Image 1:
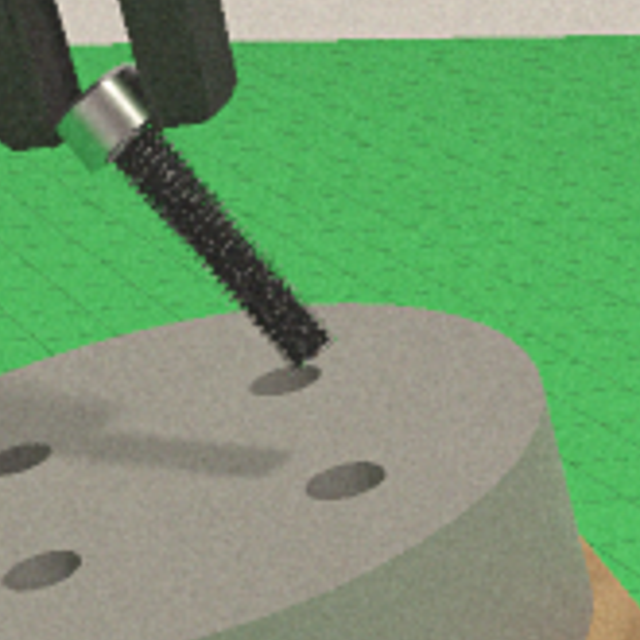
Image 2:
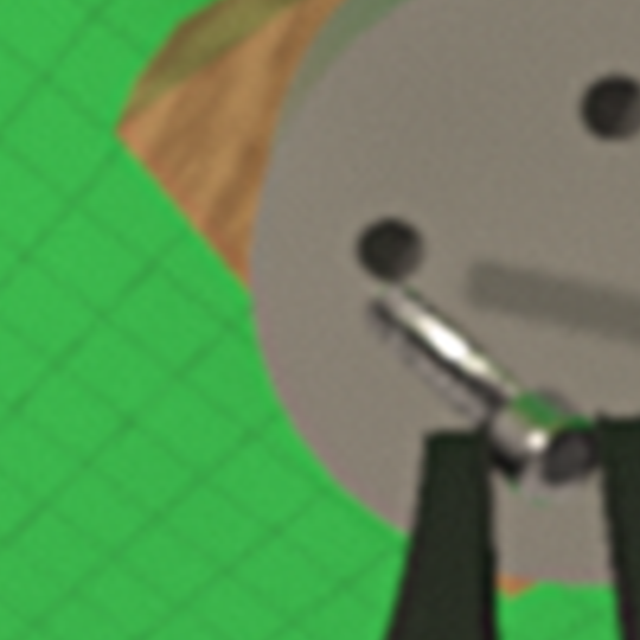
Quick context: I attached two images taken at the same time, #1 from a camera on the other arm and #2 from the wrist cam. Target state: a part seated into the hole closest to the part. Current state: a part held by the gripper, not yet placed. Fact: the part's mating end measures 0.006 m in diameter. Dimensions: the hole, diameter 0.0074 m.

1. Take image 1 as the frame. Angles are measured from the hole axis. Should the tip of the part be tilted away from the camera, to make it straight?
Yes
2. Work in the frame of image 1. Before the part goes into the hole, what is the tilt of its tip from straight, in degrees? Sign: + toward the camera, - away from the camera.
+20.0°
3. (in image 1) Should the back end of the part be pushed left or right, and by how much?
Right, 25.7°
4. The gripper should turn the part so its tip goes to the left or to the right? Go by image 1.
So the tip goes to the left.
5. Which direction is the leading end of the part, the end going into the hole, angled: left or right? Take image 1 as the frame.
right
